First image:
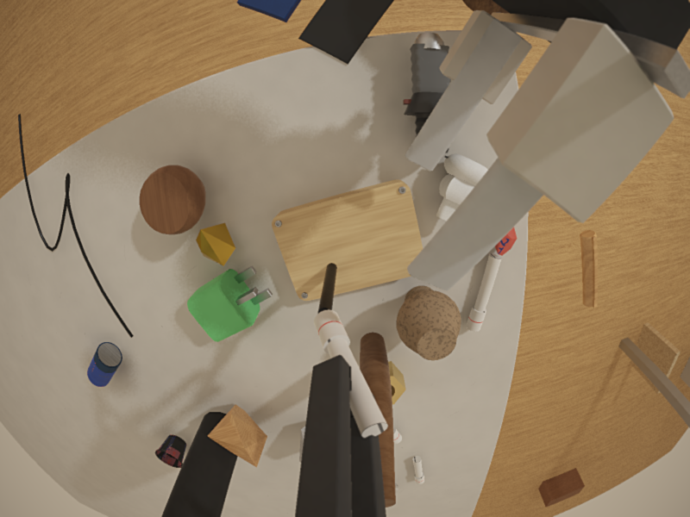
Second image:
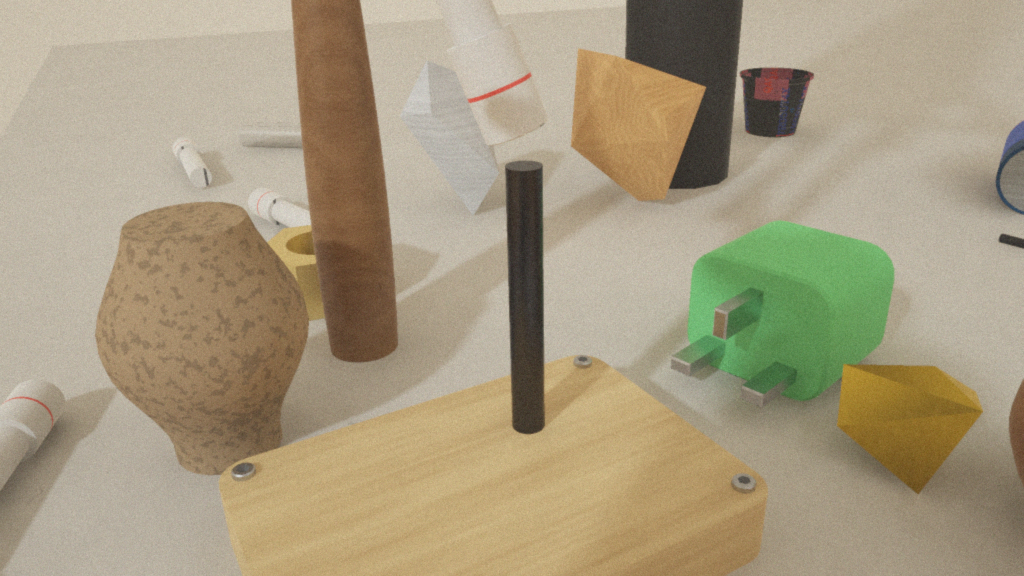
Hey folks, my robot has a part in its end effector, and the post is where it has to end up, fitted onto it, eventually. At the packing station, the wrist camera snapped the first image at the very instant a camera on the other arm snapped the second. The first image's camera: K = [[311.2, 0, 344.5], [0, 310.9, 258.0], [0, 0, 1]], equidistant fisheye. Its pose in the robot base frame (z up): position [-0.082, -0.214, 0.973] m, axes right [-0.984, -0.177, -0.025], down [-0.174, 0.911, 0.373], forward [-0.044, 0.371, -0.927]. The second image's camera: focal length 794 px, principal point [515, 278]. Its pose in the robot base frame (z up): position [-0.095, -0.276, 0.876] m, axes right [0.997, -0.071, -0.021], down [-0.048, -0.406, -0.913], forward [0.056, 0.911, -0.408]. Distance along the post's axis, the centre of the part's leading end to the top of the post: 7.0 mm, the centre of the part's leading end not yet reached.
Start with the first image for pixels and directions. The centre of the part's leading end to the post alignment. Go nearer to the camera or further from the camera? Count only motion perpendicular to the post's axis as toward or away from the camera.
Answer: further
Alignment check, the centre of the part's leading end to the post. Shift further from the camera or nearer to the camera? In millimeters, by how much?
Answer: further, 1 mm
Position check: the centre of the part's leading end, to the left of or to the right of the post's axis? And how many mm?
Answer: right, 1 mm
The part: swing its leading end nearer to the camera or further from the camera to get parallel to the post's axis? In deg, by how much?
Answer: further, 6 deg
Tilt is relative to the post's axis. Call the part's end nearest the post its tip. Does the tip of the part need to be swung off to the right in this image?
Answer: Yes.
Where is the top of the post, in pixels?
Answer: [324, 313]
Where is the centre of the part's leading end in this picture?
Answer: [326, 319]
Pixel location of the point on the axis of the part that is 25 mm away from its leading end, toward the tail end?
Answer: [340, 353]
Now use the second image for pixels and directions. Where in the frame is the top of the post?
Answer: [523, 165]
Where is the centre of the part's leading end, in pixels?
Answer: [517, 132]
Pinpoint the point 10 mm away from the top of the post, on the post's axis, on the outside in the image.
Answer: [523, 115]
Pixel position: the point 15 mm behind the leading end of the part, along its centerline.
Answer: [487, 58]
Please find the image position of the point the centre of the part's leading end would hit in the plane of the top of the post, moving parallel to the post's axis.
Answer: [518, 167]
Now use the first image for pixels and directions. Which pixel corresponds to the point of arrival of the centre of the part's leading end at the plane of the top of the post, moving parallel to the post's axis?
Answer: [327, 312]
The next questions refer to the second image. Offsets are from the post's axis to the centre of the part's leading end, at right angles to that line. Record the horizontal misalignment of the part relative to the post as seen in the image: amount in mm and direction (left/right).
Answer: 1 mm left
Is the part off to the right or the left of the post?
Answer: It's off to the left.
